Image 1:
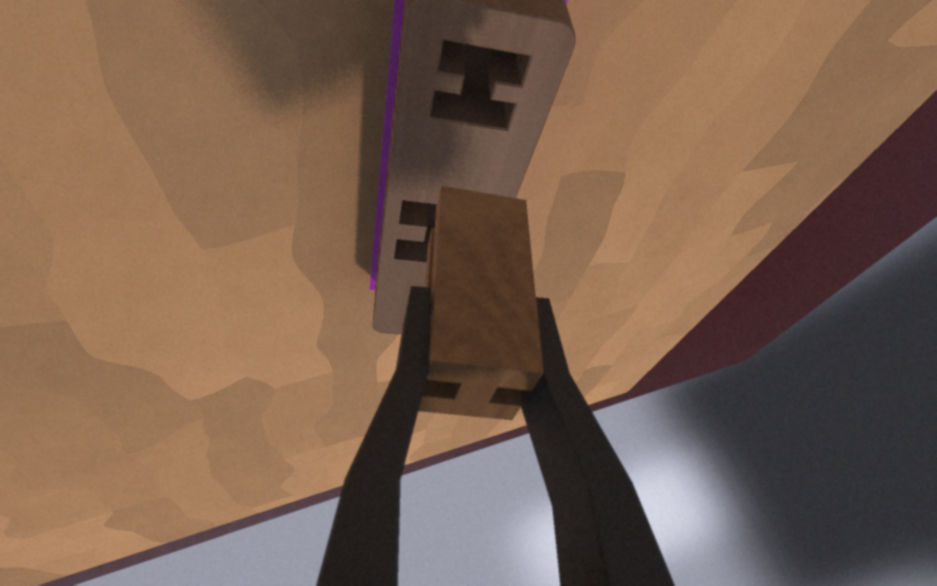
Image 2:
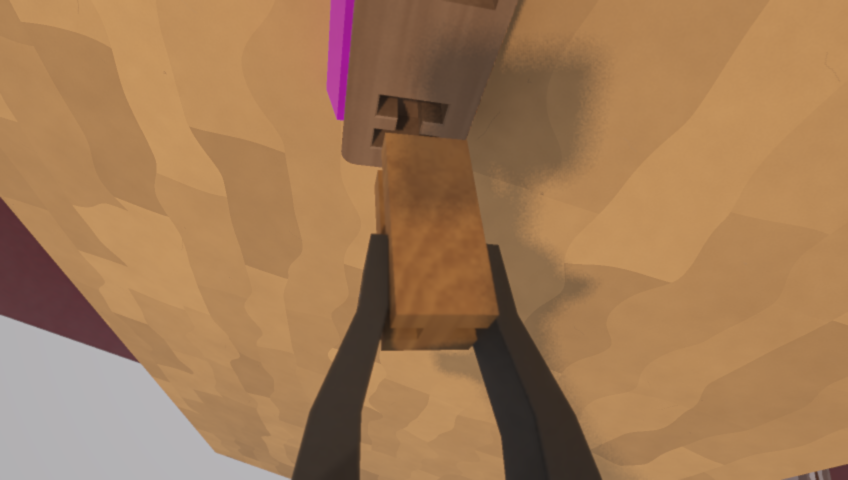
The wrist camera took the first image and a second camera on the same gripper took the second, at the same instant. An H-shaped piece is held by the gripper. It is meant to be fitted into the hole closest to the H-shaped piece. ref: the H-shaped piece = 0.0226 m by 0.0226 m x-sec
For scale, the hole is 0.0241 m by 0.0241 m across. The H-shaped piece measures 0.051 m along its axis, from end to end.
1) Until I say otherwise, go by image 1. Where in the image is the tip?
[474, 223]
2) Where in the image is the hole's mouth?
[477, 88]
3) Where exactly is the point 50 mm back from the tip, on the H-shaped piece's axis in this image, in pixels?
[475, 387]
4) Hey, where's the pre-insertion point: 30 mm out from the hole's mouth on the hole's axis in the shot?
[484, 159]
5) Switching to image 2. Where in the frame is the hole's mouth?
[408, 127]
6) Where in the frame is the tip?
[418, 164]
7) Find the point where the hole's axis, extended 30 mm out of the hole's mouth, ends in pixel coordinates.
[410, 190]
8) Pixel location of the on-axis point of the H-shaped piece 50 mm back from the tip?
[435, 328]
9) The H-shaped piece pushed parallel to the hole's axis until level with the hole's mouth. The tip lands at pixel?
[414, 85]
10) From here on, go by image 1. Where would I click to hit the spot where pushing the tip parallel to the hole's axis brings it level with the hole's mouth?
[469, 139]
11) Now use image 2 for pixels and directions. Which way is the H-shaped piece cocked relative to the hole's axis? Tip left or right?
Left
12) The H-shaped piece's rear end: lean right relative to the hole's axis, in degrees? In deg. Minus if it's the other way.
3
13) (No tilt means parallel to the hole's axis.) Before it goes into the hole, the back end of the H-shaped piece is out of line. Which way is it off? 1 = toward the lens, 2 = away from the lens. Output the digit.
2
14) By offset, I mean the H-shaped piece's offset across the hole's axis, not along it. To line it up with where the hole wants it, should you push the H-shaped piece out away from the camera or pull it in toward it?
Push out
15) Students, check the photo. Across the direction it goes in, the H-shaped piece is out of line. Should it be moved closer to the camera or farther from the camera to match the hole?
Farther
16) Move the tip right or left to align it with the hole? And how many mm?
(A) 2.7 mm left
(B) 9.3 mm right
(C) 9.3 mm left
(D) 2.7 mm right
A
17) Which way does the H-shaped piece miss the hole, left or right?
right
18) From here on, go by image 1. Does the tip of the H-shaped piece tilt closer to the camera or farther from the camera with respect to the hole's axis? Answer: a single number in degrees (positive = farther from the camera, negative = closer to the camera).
4
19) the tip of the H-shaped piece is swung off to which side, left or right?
right
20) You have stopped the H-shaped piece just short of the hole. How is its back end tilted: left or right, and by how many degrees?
Left, 2°
